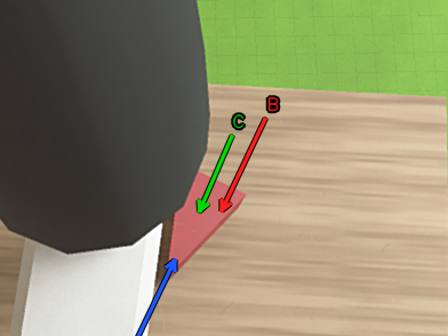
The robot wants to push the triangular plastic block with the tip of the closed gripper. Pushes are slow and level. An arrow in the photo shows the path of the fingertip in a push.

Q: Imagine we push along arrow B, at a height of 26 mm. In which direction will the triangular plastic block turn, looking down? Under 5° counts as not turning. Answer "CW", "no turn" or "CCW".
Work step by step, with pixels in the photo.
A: The push goes from (265, 118) to (221, 210).
In the photo, it goes mostly down.
The center of mass is at (196, 217).
The push's line passes right of the center of mass.
Pushing down, right of the center of mass, turns it clockwise.
Answer: CW
